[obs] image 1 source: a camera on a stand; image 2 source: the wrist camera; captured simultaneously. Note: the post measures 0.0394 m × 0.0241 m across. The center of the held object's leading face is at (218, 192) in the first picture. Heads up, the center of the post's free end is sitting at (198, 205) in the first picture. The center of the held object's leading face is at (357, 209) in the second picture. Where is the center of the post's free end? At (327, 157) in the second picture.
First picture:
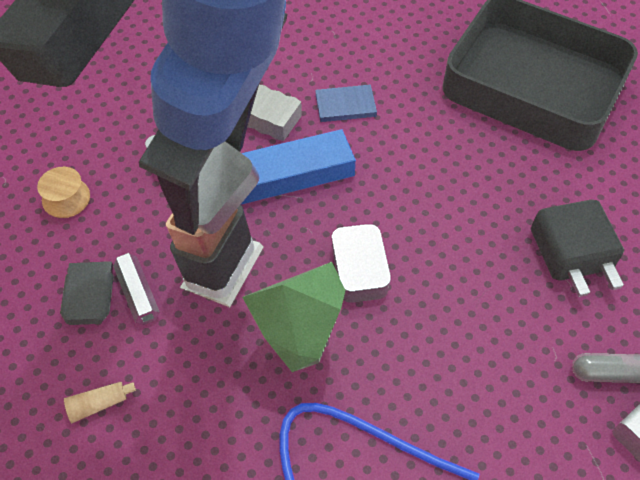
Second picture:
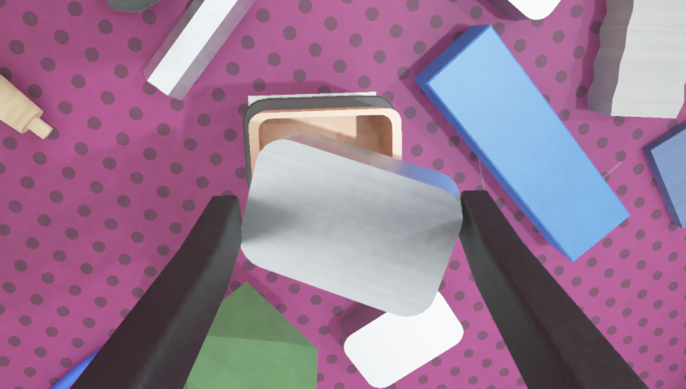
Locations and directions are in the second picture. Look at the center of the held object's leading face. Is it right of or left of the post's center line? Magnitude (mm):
Right, 6.6 mm

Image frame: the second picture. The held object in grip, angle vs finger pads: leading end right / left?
Right

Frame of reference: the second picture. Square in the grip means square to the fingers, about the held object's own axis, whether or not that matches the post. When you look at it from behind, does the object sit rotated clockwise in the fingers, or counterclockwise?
clockwise

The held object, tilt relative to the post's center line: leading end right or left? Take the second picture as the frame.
Right

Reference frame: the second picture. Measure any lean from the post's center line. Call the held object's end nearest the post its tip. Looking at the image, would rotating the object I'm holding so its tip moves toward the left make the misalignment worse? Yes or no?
No

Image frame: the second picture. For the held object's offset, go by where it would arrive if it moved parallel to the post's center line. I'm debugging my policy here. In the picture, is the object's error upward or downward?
Downward

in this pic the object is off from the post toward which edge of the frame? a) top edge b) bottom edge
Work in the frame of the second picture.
b

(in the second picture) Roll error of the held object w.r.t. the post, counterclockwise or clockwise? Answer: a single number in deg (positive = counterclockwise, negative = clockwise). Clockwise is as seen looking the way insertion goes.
-18

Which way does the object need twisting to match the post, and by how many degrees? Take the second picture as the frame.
Counterclockwise, 18°

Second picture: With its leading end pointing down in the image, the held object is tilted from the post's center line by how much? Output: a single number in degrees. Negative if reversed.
-3

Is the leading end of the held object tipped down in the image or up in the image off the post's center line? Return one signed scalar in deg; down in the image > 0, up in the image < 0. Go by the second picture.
-3
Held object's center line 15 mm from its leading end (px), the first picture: (210, 182)
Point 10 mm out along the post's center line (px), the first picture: (194, 195)
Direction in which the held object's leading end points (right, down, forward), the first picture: [0.17, 0.31, 0.94]
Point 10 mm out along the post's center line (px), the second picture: (330, 162)
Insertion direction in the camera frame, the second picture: [-0.11, -0.19, 0.98]
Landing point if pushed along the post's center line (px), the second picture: (352, 201)
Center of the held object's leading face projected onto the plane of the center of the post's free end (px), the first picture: (222, 203)

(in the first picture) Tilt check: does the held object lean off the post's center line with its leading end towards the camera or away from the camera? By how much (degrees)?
Away, 15°

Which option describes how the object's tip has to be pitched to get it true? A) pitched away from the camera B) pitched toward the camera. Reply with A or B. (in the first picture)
B
